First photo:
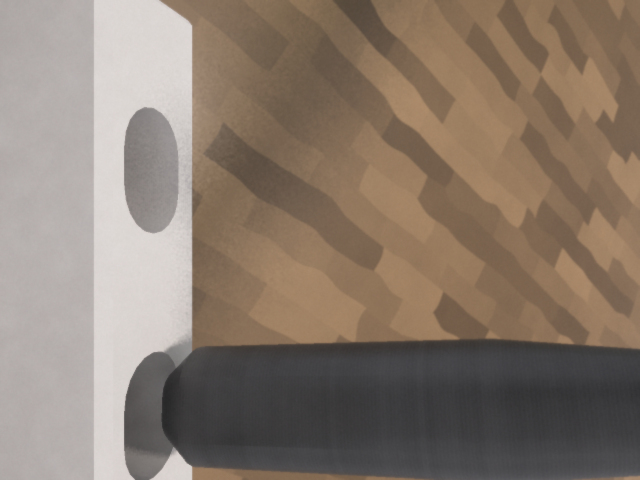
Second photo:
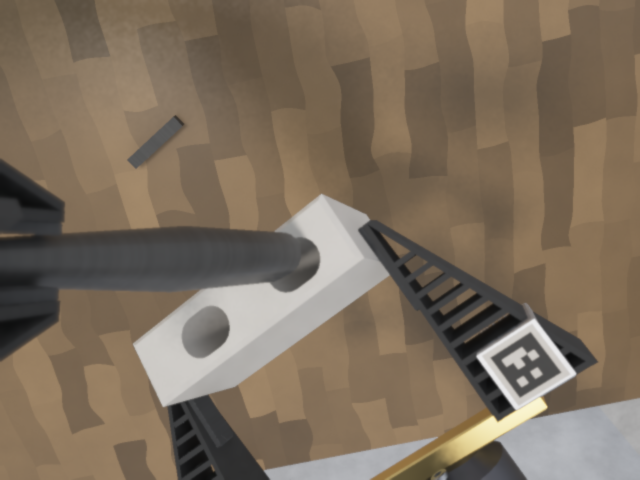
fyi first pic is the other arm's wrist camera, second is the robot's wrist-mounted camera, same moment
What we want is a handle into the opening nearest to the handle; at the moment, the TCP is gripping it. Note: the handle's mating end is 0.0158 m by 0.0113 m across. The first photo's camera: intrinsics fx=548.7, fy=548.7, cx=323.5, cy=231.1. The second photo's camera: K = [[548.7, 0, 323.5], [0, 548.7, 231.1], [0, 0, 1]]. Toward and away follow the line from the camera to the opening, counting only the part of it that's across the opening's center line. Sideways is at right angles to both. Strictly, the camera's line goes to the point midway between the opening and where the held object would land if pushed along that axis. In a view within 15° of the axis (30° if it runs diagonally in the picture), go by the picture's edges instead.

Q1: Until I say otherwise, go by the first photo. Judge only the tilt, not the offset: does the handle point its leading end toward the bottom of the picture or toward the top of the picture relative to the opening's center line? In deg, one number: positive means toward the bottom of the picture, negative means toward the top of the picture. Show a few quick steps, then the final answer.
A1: Leading end at [176, 404]
50 mm back along its center line: [565, 409]
If it were straight, that would be at [566, 444]
The difference has a component of 34.8 px toward the top of the picture
At about 9.46 px/mm, that's 34.8 / 9.46 = 3.7 mm
Its back end leans asin(3.7 / 50) = 4° that way, so its leading end points toward the bottom of the picture
Answer: 4
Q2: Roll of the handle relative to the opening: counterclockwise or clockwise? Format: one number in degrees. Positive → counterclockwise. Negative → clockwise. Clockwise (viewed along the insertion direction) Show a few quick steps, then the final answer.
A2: Across its leading end, its midline runs from [175, 440] to [177, 370]
Matched to the opening, that would run from [179, 438] to [173, 370]
So it's rolled about 11° clockwise
Answer: -11
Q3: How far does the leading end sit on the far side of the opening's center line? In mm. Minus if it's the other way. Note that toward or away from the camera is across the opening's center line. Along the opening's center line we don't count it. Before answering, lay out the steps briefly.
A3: The first photo: leading end at [176, 404], opening at [153, 414]
The second photo: leading end at [282, 257], opening at [292, 264]
Let g be the gap along the axis, d the offset away from the first photo's camera, and s the offset downward in the first photo
s ≈ -1.6 mm
In the first photo it looks 2.8 mm out along the axis: 0.85 g + 0.53 d + 0.01 s = 2.8
In the second photo it looks -1.6 mm across the axis (down is positive): -0.93 d - 0.37 s = -1.6
Solving: g = 1.8 mm, d = 2.4 mm
Answer: 2.4
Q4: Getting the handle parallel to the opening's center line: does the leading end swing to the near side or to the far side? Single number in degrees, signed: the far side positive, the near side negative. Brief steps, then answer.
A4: If it were straight, the handle would be seen about 60° from end-on
It's seen about 56° from end-on
Its back end leans 60 - 56 = 4° to the near side, so its leading end points to the far side
Answer: -4
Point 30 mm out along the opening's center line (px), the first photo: [371, 439]
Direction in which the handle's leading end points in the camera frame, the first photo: [-0.94, 0.09, 0.32]
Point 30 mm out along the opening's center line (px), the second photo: [234, 257]
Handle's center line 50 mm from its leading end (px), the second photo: [150, 259]
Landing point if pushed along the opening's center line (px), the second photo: [285, 257]
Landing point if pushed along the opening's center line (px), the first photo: [165, 403]
